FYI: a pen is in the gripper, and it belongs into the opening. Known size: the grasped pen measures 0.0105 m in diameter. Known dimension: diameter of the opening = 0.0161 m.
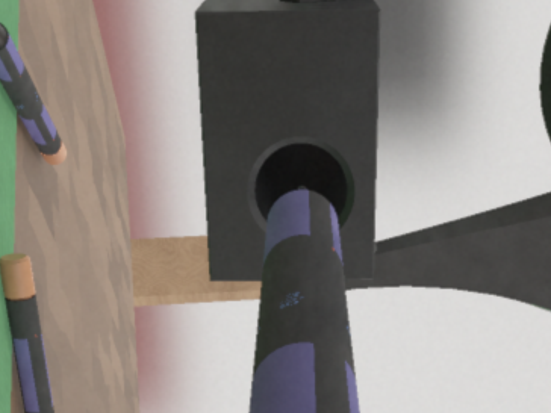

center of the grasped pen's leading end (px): (302, 189)
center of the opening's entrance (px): (301, 192)
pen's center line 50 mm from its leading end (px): (303, 285)
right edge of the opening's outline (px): (347, 192)
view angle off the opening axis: 14°
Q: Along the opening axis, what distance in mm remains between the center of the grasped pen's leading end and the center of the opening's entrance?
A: Can't tell exactly when looking along the axis: roughly 0 to 13 mm. A side view would settle it.
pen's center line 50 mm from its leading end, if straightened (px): (303, 285)
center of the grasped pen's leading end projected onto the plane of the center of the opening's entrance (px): (301, 180)
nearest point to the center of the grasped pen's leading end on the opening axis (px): (301, 201)
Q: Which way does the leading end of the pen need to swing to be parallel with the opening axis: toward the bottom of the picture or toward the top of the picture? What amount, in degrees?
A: 0°
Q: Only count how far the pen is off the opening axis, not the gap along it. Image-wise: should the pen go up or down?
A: Down
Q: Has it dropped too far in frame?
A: No
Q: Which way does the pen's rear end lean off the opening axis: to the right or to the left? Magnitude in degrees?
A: 0°
